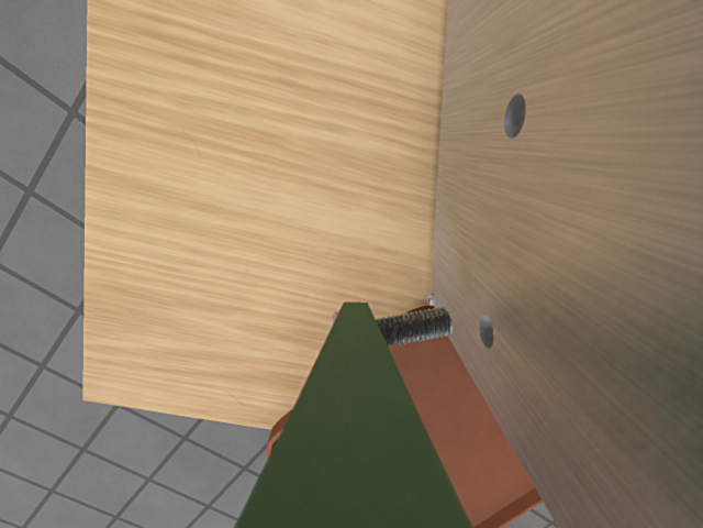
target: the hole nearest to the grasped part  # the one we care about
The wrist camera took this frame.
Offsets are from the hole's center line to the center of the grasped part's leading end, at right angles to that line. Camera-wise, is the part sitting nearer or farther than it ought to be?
farther

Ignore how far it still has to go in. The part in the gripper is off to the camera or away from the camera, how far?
Away from the camera, 6.0 mm.

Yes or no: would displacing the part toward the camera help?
Yes

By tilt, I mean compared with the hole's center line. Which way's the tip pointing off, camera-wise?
Away from the camera.

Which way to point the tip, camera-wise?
Toward the camera.

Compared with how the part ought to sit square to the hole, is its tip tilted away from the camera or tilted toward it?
Away from the camera

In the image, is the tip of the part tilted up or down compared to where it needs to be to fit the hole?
up

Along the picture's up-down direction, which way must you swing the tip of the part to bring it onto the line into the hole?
Downward

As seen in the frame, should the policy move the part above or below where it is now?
Below
